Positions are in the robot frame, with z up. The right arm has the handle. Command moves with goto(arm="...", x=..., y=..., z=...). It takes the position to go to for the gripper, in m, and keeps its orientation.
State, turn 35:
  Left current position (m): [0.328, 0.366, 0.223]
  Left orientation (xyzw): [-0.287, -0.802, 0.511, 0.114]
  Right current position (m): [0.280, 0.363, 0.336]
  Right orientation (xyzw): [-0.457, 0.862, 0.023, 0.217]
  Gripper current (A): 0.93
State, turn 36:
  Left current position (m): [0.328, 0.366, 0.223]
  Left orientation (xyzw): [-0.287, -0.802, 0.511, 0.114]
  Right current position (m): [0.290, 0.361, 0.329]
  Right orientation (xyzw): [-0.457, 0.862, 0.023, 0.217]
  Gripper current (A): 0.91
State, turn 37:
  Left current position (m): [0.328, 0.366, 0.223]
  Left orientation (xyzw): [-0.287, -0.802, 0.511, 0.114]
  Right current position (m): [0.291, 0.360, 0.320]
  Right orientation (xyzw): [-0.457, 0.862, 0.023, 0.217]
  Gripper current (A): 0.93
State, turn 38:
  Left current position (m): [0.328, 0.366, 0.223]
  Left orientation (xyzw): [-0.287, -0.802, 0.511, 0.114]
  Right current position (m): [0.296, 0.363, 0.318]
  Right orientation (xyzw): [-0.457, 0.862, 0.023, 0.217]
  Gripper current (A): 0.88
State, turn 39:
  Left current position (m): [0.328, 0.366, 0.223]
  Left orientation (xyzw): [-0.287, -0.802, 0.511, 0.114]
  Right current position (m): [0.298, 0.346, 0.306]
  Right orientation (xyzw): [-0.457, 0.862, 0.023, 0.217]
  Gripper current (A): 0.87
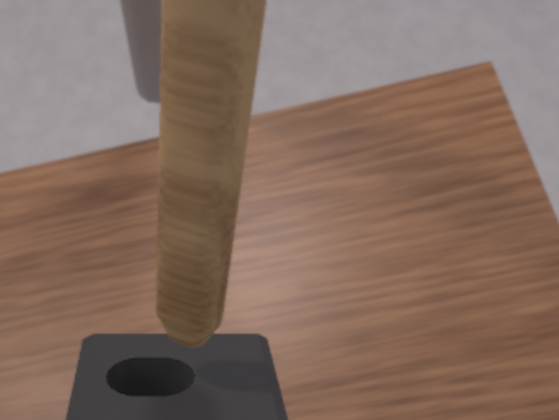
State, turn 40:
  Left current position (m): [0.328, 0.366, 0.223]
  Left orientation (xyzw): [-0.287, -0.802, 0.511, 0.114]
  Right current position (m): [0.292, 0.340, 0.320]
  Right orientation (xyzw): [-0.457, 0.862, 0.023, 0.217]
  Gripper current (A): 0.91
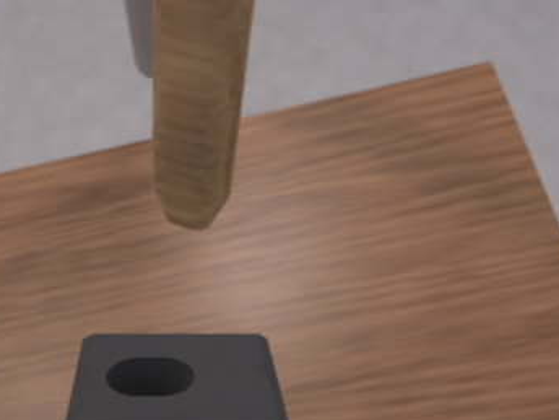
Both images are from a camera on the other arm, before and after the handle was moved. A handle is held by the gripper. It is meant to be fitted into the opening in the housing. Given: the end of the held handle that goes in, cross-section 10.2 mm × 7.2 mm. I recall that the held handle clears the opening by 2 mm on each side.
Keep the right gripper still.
goto(arm="right", x=0.292, y=0.340, z=0.320)
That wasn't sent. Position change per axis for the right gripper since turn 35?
[0.012, -0.023, -0.016]
